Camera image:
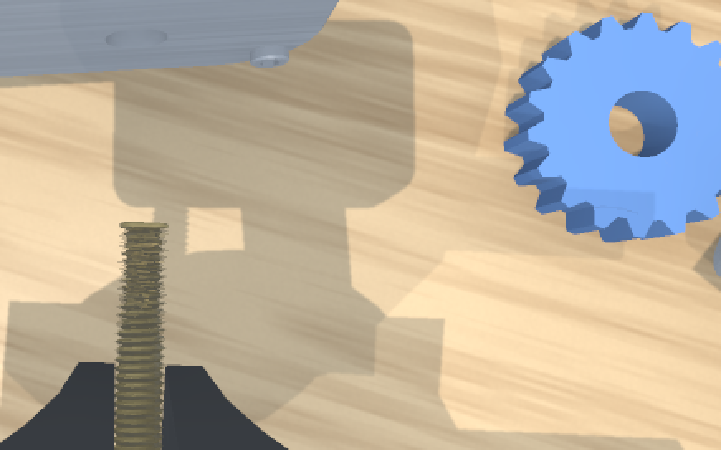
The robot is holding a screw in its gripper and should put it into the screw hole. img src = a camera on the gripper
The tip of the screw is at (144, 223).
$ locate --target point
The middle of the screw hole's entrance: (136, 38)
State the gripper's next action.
Tilt the screw's back end 5 degrees right and 3 degrees to the near side, pivoting on its leading end. Move the screw 1.0 mm to the far side. Then push it straight in.
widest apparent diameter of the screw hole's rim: 63 px
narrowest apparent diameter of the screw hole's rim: 19 px
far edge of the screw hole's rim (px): (136, 47)
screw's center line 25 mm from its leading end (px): (137, 439)
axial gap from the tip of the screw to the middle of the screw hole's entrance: 22.4 mm
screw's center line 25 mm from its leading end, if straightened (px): (154, 441)
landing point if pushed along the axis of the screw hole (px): (135, 36)
